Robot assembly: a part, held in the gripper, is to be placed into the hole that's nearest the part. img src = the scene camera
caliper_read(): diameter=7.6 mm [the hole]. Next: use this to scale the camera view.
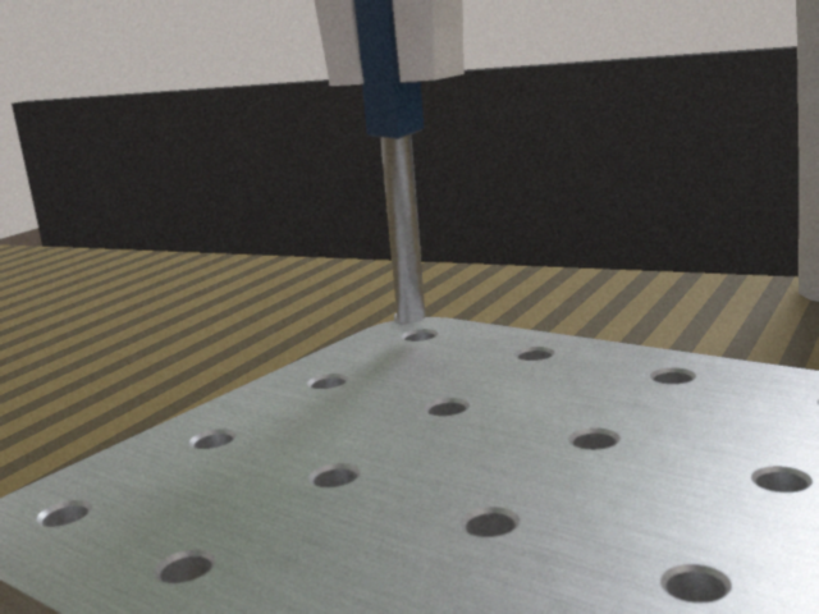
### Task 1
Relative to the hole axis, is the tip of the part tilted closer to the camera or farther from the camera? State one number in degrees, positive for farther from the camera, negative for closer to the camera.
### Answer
6

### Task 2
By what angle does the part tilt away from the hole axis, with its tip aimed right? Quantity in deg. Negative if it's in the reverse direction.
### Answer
-1

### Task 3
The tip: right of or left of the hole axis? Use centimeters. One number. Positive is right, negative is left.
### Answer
-0.2

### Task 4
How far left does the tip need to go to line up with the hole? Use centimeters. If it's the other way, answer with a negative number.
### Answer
-0.2

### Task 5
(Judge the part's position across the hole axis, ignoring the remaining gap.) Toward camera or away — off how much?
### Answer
3 mm toward the camera.

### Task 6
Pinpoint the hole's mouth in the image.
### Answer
(419, 335)

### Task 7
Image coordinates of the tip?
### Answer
(411, 317)

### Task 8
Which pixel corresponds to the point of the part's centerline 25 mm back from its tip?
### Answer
(402, 216)

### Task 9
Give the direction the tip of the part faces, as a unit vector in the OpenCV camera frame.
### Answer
[0.08, 0.92, 0.39]

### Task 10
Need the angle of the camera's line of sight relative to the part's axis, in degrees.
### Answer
66

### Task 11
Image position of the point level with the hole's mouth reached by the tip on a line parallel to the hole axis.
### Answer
(413, 340)
